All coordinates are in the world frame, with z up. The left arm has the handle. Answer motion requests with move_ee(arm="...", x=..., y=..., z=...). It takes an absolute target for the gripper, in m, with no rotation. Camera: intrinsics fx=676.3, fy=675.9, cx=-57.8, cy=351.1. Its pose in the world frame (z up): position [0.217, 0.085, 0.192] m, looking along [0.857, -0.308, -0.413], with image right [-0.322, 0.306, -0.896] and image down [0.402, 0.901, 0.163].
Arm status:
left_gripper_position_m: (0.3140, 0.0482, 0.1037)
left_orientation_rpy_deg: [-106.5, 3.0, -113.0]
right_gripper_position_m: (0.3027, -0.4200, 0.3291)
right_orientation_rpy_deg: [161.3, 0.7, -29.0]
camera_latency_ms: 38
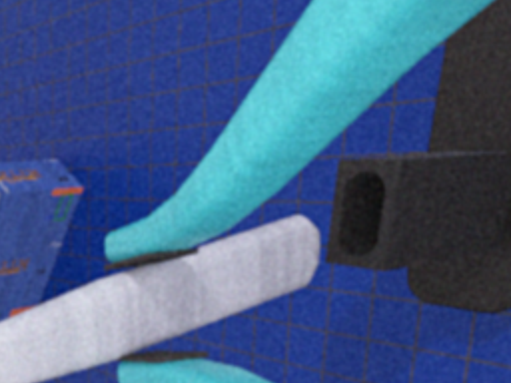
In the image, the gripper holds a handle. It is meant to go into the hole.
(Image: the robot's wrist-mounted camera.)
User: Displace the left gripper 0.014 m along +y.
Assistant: move_ee(arm="left", x=0.3140, y=0.0622, z=0.1037)
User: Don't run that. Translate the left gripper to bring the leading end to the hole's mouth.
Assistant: move_ee(arm="left", x=0.3030, y=0.0475, z=0.1007)
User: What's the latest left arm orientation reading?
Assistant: [-106.5, 3.0, -113.0]
